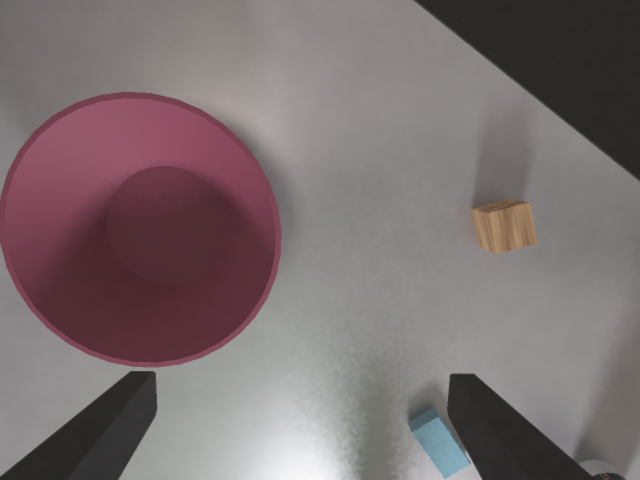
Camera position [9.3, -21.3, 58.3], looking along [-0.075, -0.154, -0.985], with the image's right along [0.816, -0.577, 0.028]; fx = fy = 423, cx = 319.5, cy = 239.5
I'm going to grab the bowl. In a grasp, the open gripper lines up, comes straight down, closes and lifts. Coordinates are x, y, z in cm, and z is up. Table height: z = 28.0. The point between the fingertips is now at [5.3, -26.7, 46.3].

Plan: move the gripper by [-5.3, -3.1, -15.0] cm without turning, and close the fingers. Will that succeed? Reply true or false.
false

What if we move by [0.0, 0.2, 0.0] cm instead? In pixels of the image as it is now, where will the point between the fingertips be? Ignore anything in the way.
[301, 387]

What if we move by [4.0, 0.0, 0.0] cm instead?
[413, 318]

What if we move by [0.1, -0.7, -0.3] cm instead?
[320, 400]

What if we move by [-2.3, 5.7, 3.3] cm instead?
[54, 332]

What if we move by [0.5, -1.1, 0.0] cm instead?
[336, 410]

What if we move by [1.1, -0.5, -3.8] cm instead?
[335, 335]
